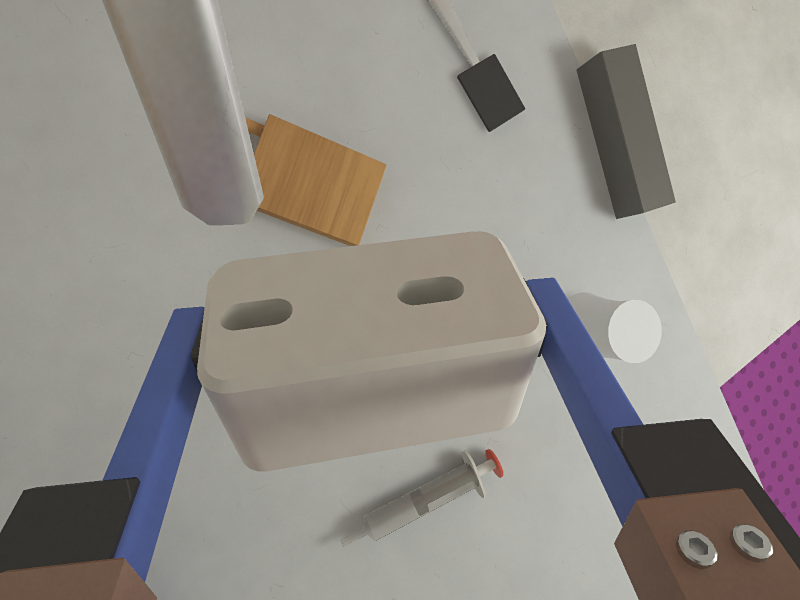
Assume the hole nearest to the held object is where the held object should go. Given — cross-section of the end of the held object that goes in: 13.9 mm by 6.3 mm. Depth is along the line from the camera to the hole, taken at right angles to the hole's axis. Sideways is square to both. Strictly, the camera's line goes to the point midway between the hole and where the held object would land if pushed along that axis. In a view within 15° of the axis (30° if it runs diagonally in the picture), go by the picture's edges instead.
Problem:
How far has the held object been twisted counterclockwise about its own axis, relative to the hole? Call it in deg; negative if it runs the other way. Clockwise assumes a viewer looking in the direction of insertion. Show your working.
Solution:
Across its leading end, its midline runs from (204, 219) to (252, 217)
Matched to the hole, that would run from (204, 221) to (252, 216)
So it's rolled about 6° clockwise
Answer: -6
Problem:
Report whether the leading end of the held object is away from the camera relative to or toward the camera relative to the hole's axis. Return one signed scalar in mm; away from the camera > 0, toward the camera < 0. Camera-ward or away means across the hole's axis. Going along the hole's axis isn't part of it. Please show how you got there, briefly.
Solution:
Leading end at (228, 218), hole at (256, 313)
Gap along the axis ≈ 24.7 mm
Pushed straight in, it lands at (257, 311)
Its miss has a component of 1.8 px away from the camera
Scale that way ≈ 3.3 px/mm
Offset = 1.8 / 3.3 = 0.5 mm
Answer: +0.5
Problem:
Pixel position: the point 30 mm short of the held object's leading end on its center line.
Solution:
(172, 36)
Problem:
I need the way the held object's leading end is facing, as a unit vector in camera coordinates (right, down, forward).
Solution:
[0.00, 0.69, 0.72]
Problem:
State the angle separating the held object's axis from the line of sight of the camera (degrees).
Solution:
56 deg
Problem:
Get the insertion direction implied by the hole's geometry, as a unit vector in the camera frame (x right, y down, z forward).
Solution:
[0.00, 0.69, 0.72]
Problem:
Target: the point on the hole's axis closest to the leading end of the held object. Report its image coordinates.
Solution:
(226, 220)
